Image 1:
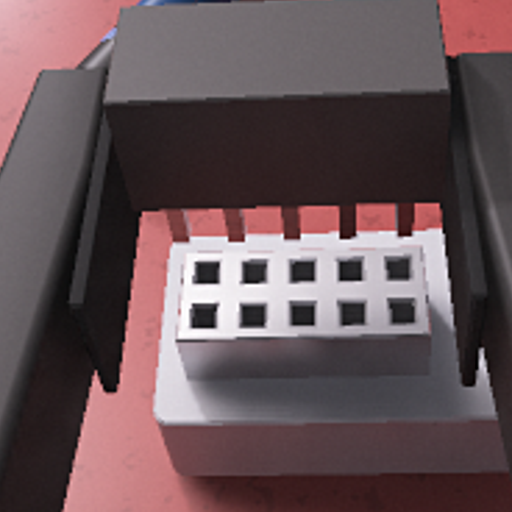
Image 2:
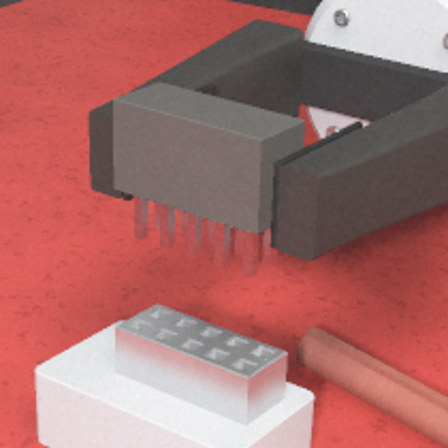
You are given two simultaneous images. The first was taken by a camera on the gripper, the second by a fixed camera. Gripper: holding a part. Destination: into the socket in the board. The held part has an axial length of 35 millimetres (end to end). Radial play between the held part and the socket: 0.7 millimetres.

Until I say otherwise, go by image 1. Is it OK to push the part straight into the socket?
Yes. It's lined up and straight, so slide it straight in.
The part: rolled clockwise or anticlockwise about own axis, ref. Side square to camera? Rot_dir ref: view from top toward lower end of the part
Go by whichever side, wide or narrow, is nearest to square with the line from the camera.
Clockwise
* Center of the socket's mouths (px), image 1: [302, 291]
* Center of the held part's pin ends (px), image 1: [292, 210]
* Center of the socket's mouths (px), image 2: [200, 338]
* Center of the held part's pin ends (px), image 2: [204, 250]
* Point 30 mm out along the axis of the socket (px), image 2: [203, 225]
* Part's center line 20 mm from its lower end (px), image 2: [206, 170]
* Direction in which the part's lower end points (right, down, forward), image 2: [-0.04, 0.86, 0.50]
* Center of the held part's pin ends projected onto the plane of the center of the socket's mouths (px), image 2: [202, 337]
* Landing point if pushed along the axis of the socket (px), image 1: [301, 294]
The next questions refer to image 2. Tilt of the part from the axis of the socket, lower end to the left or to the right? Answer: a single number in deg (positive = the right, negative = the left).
0
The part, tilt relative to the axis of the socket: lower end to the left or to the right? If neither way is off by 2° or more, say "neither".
neither
